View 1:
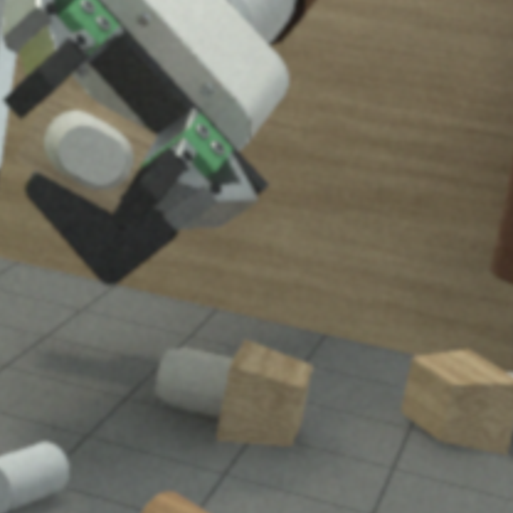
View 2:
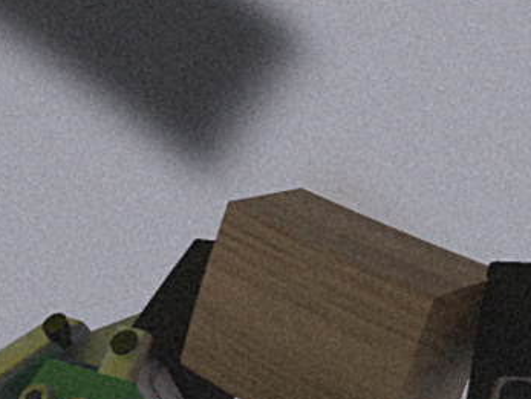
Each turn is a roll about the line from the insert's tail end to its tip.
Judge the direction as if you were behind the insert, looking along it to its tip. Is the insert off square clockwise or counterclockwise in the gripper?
Clockwise
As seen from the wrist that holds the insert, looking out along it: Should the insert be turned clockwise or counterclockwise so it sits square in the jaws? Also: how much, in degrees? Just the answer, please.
19° counterclockwise
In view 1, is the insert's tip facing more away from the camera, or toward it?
Toward
